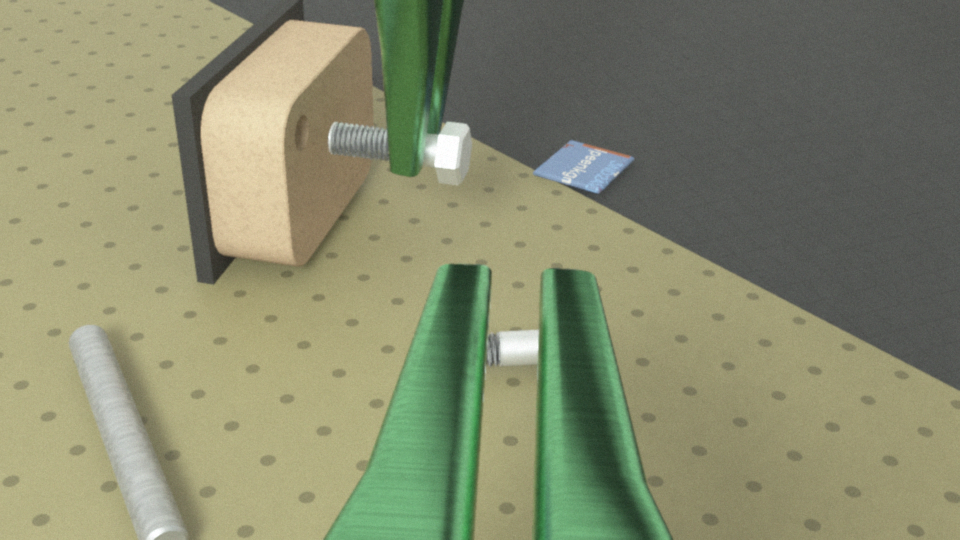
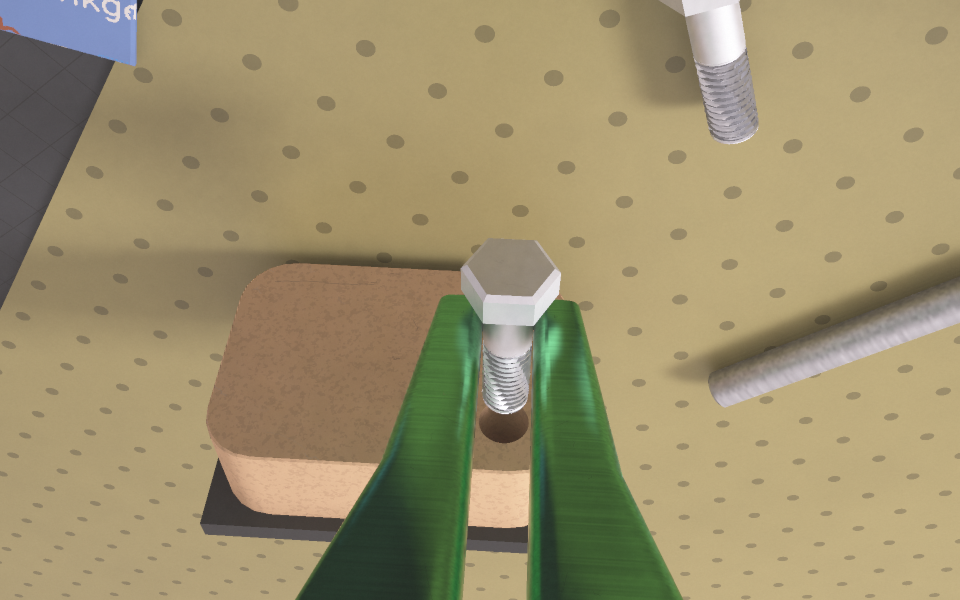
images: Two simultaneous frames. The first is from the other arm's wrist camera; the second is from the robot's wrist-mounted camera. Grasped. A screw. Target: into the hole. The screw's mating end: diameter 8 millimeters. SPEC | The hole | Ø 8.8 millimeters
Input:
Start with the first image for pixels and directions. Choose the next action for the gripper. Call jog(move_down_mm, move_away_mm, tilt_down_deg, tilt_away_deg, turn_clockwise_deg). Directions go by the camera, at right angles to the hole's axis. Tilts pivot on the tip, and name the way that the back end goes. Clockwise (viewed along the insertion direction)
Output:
jog(-0.1, -0.1, 0, 0, 0)
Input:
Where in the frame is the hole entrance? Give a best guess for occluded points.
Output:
(301, 133)
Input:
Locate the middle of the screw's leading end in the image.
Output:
(333, 137)
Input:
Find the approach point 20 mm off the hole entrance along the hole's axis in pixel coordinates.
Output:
(381, 143)
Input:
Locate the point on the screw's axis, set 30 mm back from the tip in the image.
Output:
(455, 153)
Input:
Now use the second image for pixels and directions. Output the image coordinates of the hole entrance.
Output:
(503, 421)
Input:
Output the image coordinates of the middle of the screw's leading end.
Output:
(505, 395)
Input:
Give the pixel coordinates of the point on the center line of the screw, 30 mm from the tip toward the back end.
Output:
(510, 278)
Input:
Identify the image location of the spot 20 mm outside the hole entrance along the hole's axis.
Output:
(507, 353)
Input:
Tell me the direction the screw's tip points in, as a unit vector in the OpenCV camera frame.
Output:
[0.00, 0.64, 0.76]
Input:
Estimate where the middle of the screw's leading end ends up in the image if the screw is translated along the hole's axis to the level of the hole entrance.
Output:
(503, 421)
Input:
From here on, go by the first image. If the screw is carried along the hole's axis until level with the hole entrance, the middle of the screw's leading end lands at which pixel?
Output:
(301, 133)
